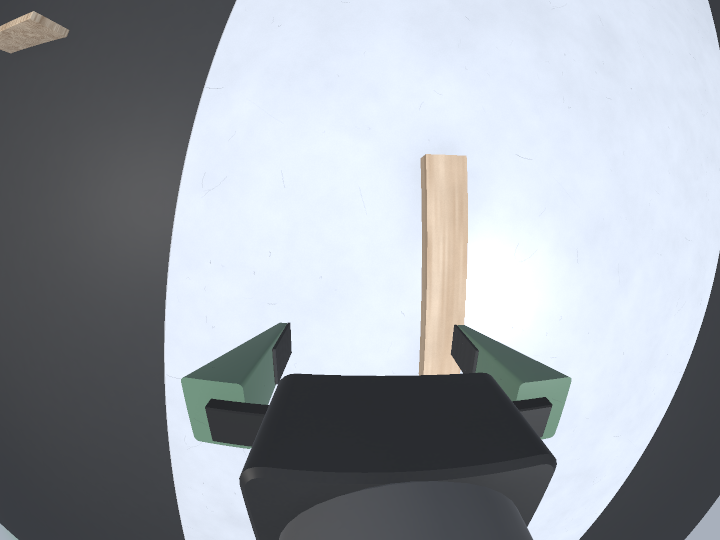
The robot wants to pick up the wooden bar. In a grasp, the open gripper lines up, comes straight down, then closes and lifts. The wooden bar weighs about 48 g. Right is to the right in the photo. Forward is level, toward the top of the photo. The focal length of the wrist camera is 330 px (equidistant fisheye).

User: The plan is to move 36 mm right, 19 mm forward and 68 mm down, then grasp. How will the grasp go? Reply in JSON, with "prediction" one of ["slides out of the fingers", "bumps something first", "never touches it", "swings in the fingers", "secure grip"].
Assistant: {"prediction": "secure grip"}

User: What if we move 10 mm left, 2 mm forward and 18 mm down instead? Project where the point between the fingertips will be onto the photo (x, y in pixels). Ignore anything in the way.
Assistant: (353, 324)

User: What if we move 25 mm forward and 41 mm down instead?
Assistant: (369, 274)

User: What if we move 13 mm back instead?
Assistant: (372, 363)

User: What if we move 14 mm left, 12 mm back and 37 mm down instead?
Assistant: (346, 335)
